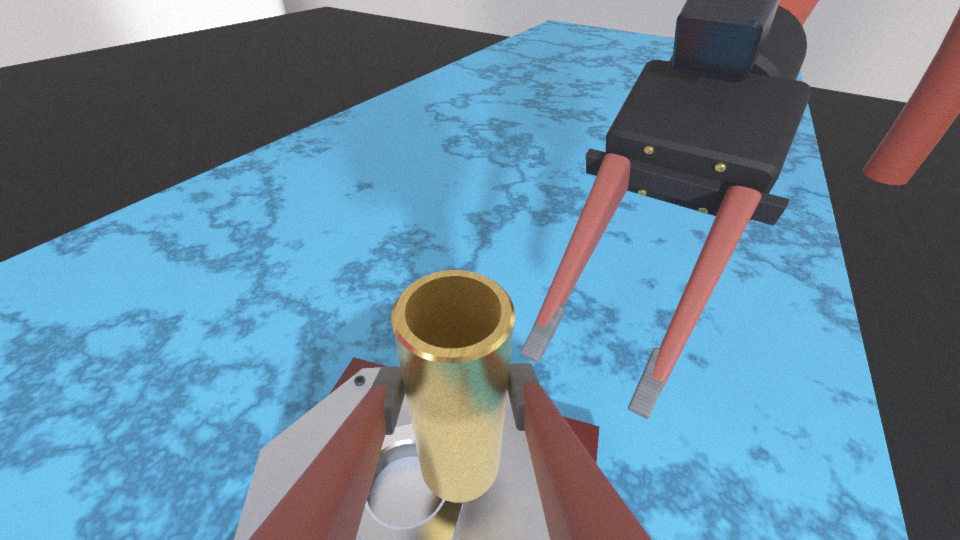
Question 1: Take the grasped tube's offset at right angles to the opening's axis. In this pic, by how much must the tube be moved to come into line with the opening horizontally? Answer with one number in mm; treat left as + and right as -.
+24.3 mm
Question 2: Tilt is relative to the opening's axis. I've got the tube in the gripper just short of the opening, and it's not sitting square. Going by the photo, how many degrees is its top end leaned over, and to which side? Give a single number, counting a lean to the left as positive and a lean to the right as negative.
2°
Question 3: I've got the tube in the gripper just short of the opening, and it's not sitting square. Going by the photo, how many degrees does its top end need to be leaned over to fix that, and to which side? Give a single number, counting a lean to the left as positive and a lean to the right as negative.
-2°
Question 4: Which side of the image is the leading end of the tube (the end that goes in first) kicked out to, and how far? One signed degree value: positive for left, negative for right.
-2°
